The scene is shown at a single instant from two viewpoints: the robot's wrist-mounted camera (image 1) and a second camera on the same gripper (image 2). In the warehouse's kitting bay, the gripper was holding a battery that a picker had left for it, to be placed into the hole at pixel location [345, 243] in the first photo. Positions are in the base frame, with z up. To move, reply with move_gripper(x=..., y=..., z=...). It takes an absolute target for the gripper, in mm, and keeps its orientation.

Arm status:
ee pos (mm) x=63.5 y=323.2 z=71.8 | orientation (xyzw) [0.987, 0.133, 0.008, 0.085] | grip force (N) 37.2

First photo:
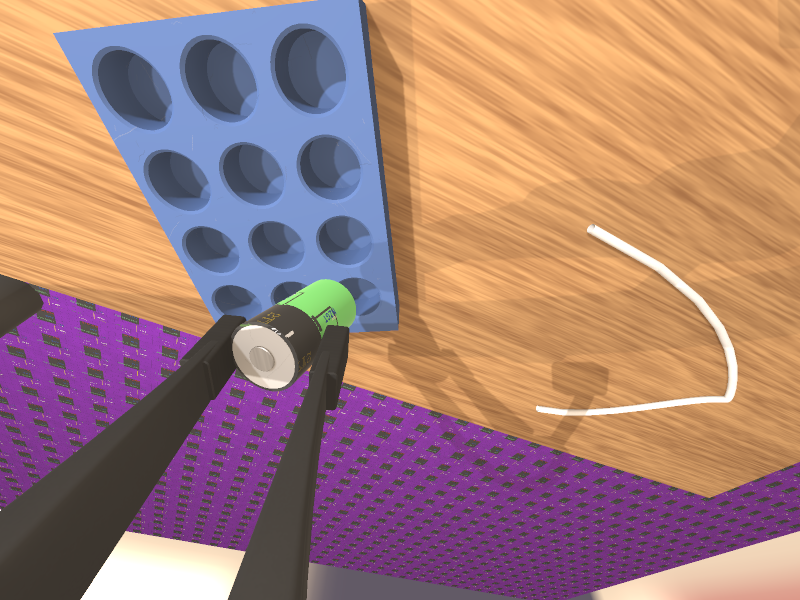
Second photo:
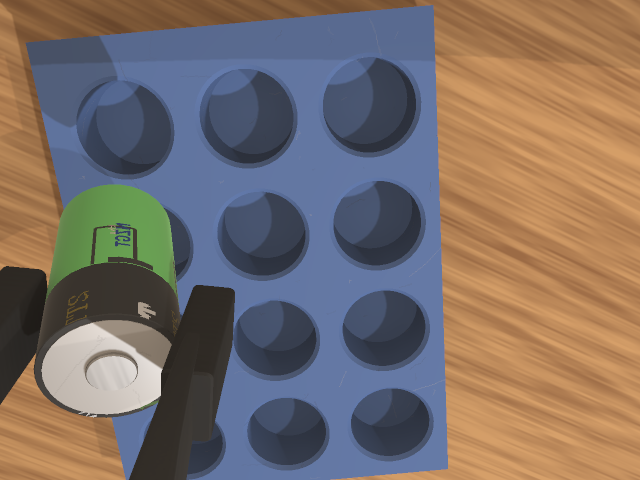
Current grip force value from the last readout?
37.2 N
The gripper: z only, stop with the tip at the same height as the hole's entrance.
move_gripper(x=63.5, y=323.2, z=29.8)
